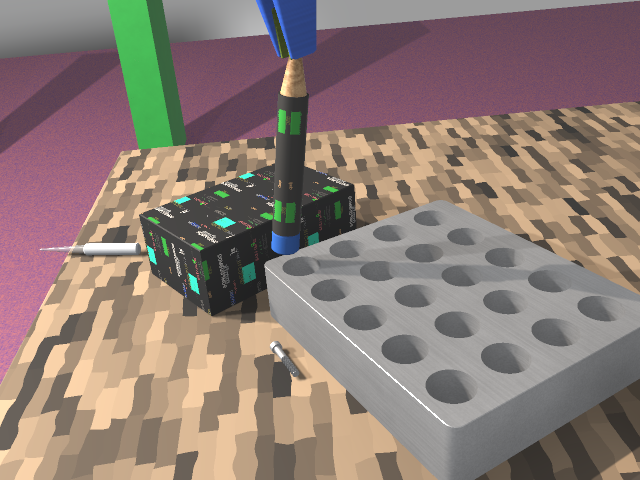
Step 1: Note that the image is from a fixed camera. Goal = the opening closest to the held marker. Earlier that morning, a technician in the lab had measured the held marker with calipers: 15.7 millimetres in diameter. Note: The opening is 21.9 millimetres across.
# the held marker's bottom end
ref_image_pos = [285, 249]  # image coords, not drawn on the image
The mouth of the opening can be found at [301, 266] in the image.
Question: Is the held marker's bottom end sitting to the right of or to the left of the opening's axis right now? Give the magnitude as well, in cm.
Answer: 0.8 cm left
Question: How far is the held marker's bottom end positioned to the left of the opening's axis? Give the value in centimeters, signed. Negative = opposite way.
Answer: 0.8
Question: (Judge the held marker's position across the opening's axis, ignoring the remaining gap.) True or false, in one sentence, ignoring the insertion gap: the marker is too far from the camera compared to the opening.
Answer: True, it is too far from the camera.
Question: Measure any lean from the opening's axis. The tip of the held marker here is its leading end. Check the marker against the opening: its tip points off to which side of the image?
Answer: Left
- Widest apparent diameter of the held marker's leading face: 24 px
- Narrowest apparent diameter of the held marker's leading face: 11 px
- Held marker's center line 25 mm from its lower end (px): [287, 209]
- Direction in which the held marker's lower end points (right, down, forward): [-0.07, 0.89, 0.45]
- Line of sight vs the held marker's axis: 62 degrees
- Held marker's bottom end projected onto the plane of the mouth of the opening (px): [286, 265]
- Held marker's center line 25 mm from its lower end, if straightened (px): [280, 209]
